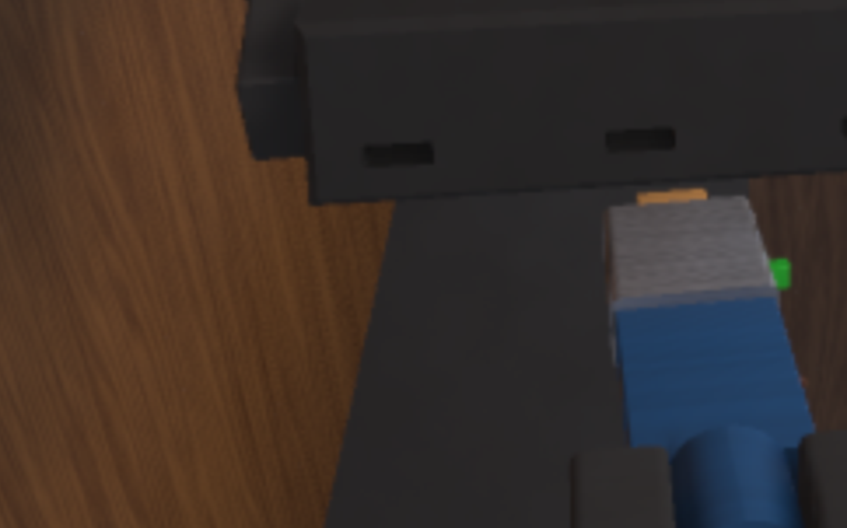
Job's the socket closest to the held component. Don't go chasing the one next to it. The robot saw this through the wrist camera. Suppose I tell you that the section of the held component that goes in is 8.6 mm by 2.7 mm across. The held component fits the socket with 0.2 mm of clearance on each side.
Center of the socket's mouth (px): (640, 140)
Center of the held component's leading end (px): (670, 200)
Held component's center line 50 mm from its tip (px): (720, 450)
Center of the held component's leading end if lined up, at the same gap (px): (645, 184)
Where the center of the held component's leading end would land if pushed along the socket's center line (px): (665, 155)
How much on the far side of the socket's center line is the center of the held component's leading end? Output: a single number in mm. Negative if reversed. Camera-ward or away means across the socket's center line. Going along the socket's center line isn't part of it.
+2.7
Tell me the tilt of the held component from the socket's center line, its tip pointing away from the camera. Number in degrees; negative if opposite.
+1
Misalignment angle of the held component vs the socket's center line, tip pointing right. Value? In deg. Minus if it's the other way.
-2
